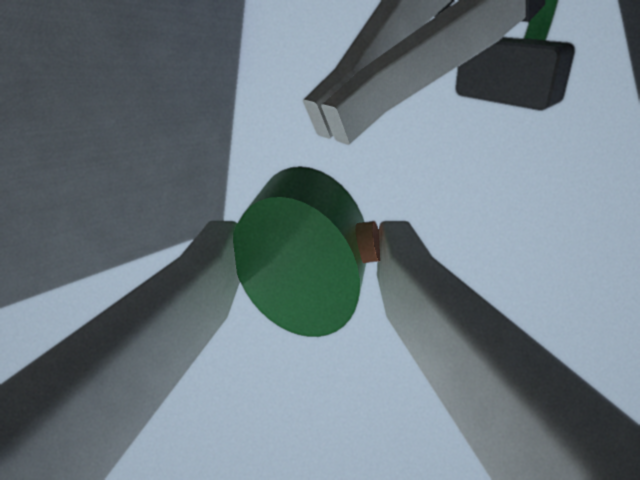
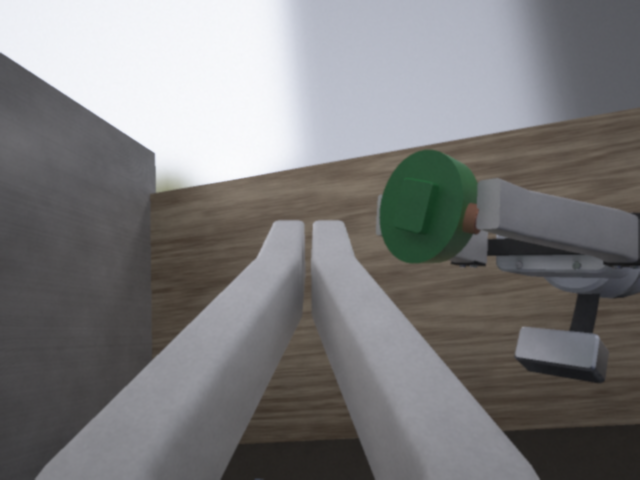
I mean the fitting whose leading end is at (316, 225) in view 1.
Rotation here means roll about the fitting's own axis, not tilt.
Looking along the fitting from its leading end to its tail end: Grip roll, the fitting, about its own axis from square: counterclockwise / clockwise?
clockwise
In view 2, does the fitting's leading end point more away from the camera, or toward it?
toward
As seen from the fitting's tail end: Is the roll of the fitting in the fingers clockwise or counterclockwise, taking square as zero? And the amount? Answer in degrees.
counterclockwise, 16 deg
